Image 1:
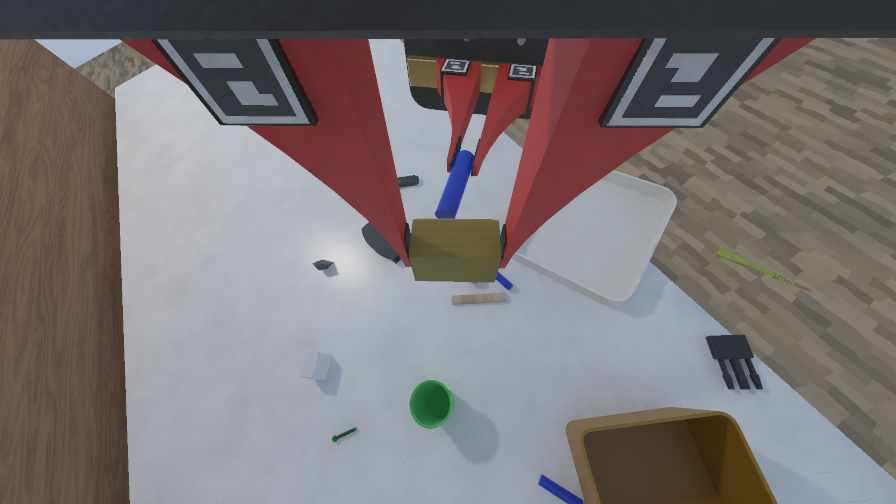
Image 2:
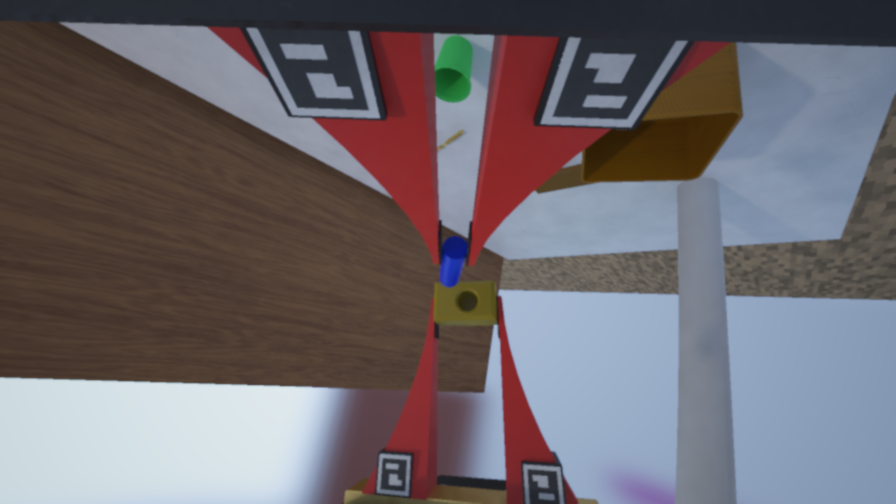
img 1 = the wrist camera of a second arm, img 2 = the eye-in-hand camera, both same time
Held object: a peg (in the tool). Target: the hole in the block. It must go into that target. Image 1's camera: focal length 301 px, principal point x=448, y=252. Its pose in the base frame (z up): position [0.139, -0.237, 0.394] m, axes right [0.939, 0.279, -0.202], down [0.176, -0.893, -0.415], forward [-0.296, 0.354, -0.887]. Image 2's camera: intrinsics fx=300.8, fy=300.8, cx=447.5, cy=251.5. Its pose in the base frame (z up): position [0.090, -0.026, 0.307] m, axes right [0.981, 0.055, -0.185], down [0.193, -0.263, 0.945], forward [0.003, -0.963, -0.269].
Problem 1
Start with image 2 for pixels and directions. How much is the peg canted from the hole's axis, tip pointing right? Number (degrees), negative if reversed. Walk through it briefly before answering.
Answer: Tip at x=449, y=277
30 mm back along its center line: x=453, y=256
If it were straight, that would be at x=435, y=255
The difference has a component of 18.1 px right
At about 2.4 px/mm, that's 18.1 / 2.4 = 7.5 mm
Its back end leans asin(7.5 / 30) = 14° that way, so its tip points left
=> -14

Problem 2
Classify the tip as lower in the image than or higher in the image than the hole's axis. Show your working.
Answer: Tip at x=449, y=277, hole at x=467, y=300
Gap along the axis ≈ 13.1 mm
Pushed straight in, it lands at x=454, y=285
Its miss has a component of 15.7 px up in the image
Scale that way ≈ 1.83 px/mm
Offset = 15.7 / 1.83 = 8.6 mm
=> higher

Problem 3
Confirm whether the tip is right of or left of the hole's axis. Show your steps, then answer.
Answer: Tip at x=449, y=277, hole at x=467, y=300
Gap along the axis ≈ 13.1 mm
Pushed straight in, it lands at x=454, y=285
Its miss has a component of 12.7 px left
Scale that way ≈ 1.86 px/mm
Offset = 12.7 / 1.86 = 6.8 mm
=> left

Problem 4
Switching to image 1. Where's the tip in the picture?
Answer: x=444, y=216

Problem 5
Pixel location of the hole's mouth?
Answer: x=460, y=230

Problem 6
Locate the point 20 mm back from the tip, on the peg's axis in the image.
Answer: x=456, y=184

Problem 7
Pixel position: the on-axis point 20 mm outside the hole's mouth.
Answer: x=460, y=192

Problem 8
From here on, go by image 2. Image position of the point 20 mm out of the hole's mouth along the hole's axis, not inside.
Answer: x=461, y=290

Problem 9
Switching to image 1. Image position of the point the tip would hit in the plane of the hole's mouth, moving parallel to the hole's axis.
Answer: x=443, y=240

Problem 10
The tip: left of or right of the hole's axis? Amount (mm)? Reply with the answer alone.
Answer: 6.9 mm left
